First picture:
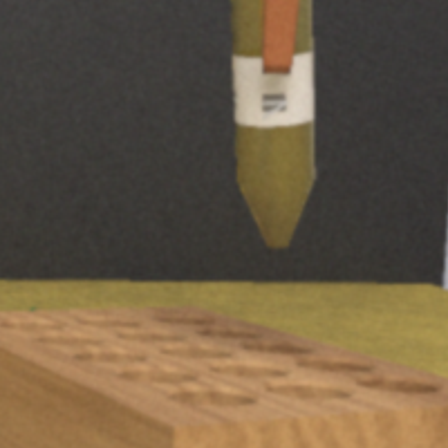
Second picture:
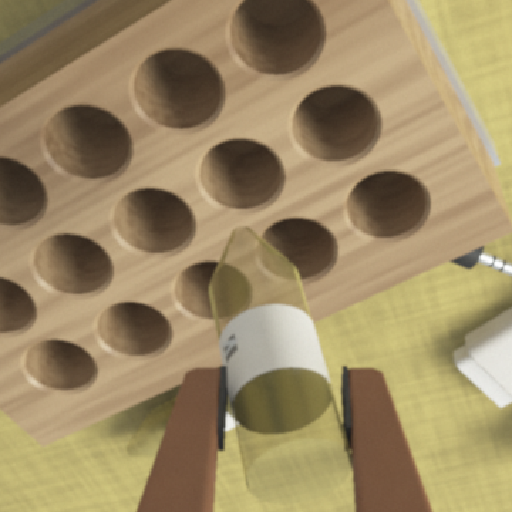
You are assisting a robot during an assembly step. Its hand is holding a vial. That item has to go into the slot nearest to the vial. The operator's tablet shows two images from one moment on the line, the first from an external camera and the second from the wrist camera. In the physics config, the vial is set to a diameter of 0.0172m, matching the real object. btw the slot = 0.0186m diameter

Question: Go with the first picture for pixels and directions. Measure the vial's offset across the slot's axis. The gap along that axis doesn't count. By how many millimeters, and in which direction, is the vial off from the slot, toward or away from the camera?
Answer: 1.2 mm toward the camera

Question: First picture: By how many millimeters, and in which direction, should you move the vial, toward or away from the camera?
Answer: 1.2 mm away from the camera

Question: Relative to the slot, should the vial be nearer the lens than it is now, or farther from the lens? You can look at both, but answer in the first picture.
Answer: Farther

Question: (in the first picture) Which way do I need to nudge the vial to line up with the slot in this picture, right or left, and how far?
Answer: Left, 5.2 mm

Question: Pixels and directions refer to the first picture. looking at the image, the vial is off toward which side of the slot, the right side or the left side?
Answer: the right side

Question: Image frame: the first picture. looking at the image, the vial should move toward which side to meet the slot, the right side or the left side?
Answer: the left side

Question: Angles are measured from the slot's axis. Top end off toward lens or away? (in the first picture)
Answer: toward

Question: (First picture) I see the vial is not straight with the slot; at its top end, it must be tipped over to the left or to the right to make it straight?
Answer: It must be tipped to the right.

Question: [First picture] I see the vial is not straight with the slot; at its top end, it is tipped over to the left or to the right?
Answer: It is tipped to the left.

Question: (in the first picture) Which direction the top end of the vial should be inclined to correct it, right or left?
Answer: It should be inclined to the right.
